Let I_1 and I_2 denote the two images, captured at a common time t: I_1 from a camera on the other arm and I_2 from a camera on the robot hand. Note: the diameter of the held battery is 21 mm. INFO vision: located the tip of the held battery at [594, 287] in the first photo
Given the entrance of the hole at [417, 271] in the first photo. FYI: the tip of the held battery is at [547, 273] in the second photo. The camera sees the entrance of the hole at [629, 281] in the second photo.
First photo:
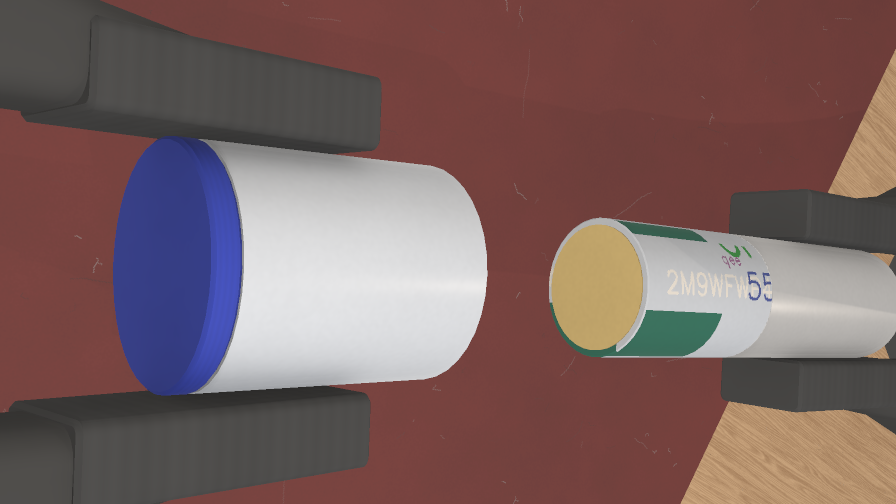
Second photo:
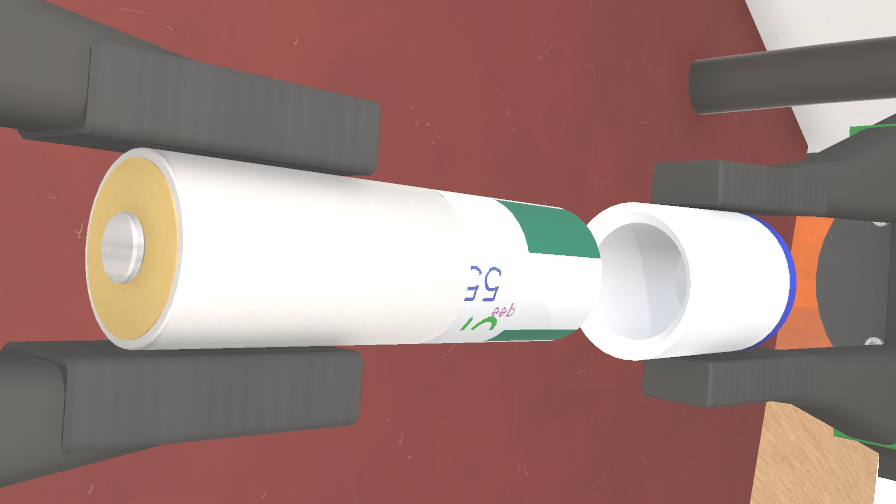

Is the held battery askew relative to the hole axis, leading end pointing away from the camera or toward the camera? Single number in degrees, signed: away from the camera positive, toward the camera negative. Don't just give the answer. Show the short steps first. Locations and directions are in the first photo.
Leading end at [594, 287]
50 mm back along its center line: [790, 299]
If it were straight, that would be at [780, 290]
The difference has a component of 10.5 px toward the camera
At about 4.97 px/mm, that's 10.5 / 4.97 = 2.1 mm
Its back end leans asin(2.1 / 50) = 2° that way, so its leading end points away from the camera
=> 2
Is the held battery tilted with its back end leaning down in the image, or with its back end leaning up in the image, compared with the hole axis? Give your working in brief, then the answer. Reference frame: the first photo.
Leading end at [594, 287]
50 mm back along its center line: [790, 299]
If it were straight, that would be at [780, 290]
The difference has a component of 9.3 px down in the image
At about 5.48 px/mm, that's 9.3 / 5.48 = 1.7 mm
Its back end leans asin(1.7 / 50) = 2° that way, so its leading end points up in the image
=> Down
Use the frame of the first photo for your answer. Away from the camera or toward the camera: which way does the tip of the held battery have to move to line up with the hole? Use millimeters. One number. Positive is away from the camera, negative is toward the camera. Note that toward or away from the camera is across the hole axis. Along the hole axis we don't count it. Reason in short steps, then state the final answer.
The first photo: leading end at [594, 287], hole at [417, 271]
The second photo: leading end at [547, 273], hole at [629, 281]
Let g be the gap along the axis, d the offset away from the first photo's camera, and s the offset downward in the first photo
s ≈ 1.6 mm
In the first photo it looks 26.7 mm out along the axis: 0.8 g - 0.6 d = 26.7
In the second photo it looks 12.6 mm out along the axis: 0.58 g + 0.81 d - 0.07 s = 12.6
Solving: g = 29.4 mm, d = -5.3 mm
=> 5.3
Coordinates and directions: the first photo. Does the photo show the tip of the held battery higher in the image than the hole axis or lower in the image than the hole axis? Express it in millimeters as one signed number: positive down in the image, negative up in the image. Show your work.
Leading end at [594, 287], hole at [417, 271]
Gap along the axis ≈ 29.3 mm
Pushed straight in, it lands at [441, 284]
Its miss has a component of 12.1 px down in the image
Scale that way ≈ 7.53 px/mm
Offset = 12.1 / 7.53 = 1.6 mm
=> 1.6
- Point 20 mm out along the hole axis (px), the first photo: [524, 274]
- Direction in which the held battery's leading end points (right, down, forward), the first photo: [-0.80, -0.07, -0.59]
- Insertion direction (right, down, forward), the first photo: [-0.78, -0.03, -0.63]
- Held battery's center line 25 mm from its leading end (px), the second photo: [435, 266]
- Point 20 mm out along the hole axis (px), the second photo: [558, 280]
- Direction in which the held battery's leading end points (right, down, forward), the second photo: [0.69, 0.05, 0.72]
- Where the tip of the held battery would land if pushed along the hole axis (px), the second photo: [654, 274]
